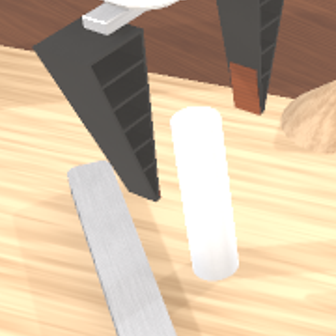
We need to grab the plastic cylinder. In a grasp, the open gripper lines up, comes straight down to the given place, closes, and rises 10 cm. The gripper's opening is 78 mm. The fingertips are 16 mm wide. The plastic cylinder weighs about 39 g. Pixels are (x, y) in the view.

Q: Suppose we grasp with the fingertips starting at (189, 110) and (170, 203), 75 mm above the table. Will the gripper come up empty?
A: No.
